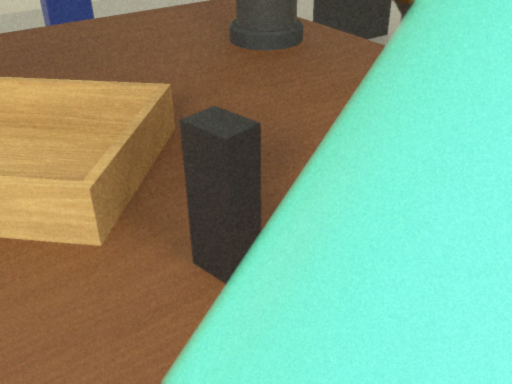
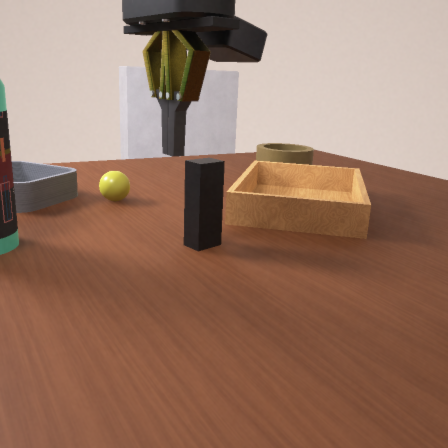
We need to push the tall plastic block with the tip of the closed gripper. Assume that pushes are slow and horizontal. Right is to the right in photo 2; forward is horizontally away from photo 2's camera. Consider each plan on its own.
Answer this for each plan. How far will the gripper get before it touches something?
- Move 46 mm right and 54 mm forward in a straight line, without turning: All the way
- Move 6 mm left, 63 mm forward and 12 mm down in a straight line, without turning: All the way
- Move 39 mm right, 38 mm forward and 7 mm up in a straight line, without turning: All the way
